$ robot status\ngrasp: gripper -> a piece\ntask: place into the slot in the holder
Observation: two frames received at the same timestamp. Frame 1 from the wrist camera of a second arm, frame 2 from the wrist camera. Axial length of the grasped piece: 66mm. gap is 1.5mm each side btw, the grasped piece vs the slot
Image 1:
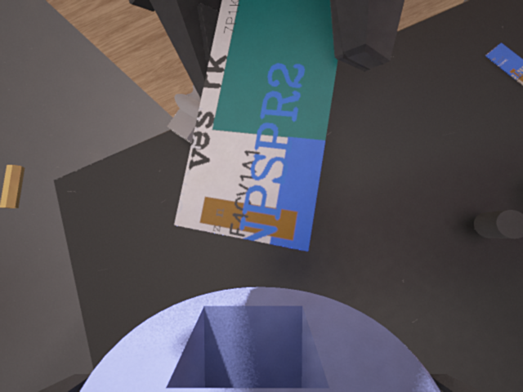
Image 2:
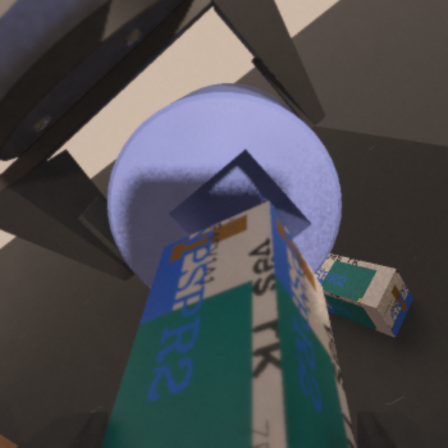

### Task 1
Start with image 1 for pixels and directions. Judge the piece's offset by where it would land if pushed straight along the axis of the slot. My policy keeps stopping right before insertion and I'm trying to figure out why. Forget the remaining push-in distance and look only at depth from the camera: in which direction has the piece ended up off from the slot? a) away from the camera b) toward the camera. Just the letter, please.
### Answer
a
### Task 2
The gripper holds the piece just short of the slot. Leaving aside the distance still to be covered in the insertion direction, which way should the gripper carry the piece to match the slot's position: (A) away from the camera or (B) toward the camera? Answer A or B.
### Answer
B
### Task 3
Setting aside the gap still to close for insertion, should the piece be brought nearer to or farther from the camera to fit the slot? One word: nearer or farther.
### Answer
nearer
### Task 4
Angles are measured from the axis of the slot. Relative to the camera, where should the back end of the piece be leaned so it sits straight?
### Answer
Toward the camera
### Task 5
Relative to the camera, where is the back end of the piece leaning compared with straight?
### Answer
Away from the camera
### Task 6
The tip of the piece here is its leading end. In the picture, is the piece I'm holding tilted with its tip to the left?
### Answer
Yes
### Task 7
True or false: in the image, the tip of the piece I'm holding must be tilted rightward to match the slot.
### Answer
True
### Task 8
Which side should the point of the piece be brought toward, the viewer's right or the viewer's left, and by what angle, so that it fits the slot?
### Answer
The viewer's right, 10°
